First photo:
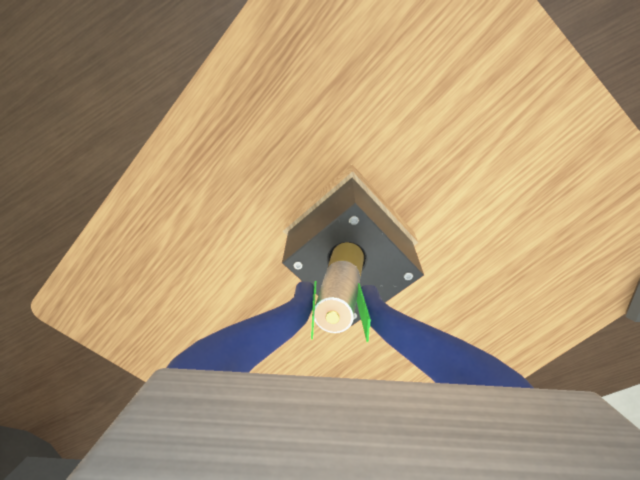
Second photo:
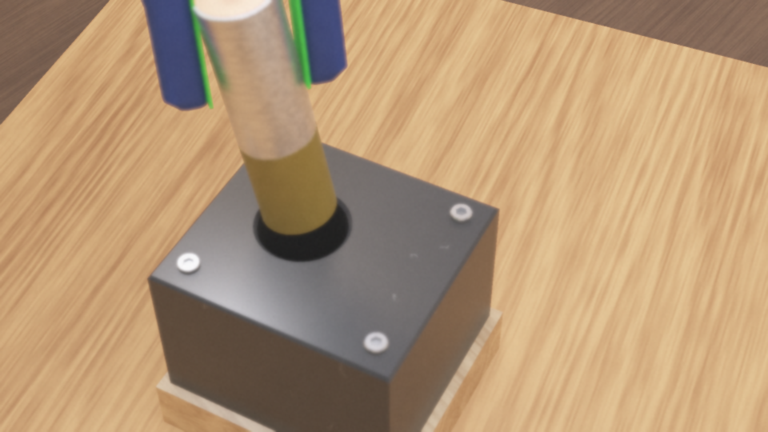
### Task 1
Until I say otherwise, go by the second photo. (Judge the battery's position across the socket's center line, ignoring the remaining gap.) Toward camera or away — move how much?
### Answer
2.6 mm toward the camera.
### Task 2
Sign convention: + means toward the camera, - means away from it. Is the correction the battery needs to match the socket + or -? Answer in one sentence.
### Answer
The correction is +.
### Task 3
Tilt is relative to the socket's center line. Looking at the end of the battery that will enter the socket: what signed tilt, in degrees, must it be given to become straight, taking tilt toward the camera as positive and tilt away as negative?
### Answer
-3°
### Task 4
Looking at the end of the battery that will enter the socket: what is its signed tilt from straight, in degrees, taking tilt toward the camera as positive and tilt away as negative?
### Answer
3°
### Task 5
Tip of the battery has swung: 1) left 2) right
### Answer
2
